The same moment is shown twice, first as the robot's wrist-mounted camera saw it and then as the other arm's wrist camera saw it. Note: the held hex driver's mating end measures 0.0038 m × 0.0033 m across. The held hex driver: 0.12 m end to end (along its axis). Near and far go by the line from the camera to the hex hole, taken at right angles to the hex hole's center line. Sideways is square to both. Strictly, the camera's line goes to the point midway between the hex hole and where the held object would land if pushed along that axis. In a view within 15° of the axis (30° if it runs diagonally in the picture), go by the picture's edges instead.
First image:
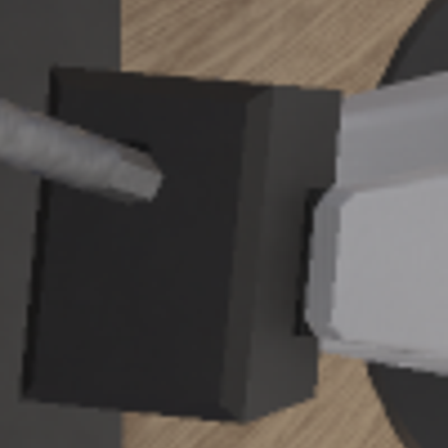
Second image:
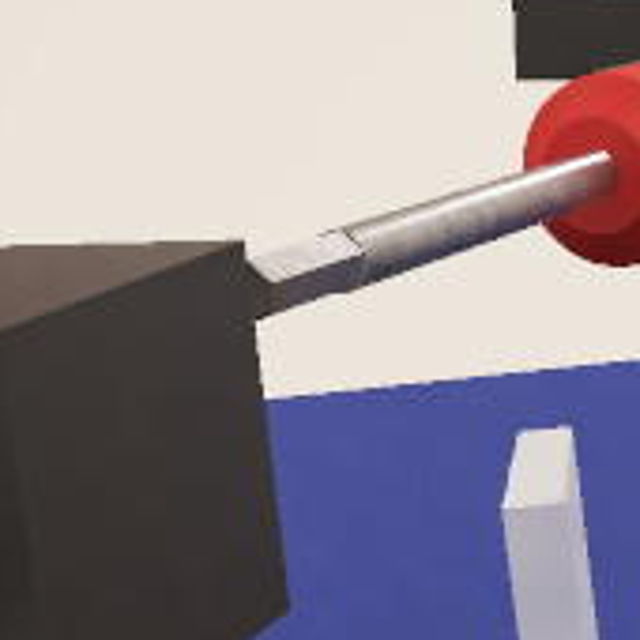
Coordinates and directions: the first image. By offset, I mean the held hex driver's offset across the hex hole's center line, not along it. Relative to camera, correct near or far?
Far
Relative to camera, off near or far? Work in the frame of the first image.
Near
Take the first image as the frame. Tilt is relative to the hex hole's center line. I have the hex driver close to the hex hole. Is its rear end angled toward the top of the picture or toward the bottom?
Top
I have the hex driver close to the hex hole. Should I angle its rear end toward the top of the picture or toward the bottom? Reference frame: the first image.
Bottom
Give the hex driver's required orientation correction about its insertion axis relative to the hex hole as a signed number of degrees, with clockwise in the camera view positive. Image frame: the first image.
13°
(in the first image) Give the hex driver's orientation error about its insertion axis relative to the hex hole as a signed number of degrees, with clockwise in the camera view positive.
-13°
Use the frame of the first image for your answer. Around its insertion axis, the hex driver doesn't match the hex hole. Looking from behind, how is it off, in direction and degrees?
Counter-clockwise by 13°
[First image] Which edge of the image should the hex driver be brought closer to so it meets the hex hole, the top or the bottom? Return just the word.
top
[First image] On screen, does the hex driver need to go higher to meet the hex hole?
Yes
